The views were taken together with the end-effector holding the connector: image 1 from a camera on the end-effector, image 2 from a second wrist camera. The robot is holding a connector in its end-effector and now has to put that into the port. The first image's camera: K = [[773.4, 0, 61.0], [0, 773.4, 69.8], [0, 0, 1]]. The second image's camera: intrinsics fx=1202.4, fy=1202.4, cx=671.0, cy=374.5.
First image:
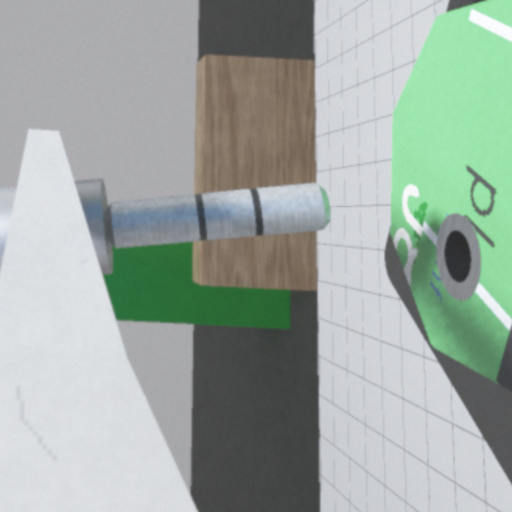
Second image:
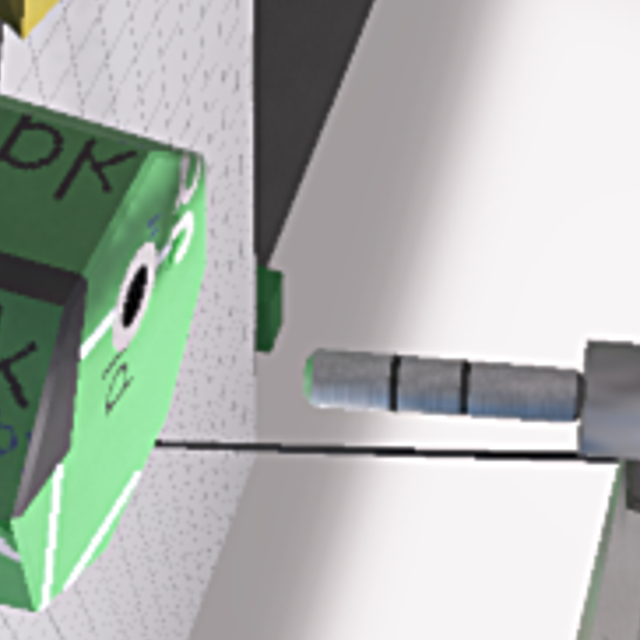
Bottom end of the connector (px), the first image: [326, 205]
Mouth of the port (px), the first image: [457, 256]
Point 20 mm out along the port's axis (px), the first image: [311, 248]
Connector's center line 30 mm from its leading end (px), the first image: [107, 225]
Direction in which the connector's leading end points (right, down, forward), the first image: [0.99, -0.11, -0.11]
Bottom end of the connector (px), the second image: [307, 376]
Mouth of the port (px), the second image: [134, 296]
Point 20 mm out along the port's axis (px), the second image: [329, 350]
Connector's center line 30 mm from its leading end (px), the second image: [582, 396]
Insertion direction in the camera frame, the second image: [-0.95, -0.27, -0.18]
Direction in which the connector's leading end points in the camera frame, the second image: [-0.99, -0.08, -0.13]
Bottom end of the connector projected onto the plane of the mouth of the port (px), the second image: [136, 330]
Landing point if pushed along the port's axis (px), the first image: [458, 212]
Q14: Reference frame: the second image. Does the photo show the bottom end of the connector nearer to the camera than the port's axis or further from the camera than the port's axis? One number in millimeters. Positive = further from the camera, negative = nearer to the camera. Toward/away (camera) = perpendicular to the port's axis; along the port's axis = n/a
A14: 4.9
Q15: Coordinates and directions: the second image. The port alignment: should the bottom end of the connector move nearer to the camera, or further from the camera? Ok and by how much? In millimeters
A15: Nearer, 4.9 mm
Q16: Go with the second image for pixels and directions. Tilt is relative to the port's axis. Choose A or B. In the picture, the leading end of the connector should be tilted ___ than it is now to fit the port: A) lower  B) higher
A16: B
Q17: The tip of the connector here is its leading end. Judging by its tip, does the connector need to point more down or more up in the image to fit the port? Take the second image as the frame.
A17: up
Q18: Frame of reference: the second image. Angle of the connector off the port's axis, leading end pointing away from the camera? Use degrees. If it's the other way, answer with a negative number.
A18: 3.0
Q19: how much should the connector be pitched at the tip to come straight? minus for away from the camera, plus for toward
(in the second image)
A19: +3.0°
